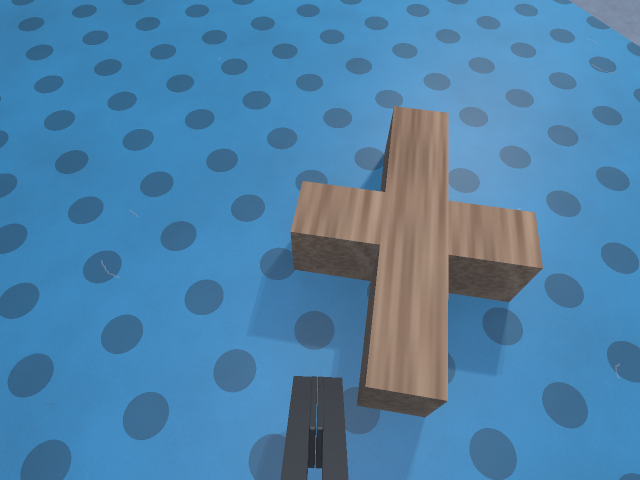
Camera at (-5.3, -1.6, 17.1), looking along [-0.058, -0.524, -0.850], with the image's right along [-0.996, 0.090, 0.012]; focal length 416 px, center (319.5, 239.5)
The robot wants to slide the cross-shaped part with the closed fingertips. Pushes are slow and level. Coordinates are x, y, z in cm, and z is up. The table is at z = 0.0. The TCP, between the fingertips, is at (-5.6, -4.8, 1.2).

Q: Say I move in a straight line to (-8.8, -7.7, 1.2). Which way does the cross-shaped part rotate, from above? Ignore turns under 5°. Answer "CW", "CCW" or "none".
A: CCW

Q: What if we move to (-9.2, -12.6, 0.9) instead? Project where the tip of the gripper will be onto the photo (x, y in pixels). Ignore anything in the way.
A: (377, 217)

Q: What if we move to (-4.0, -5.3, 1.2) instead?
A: (271, 382)
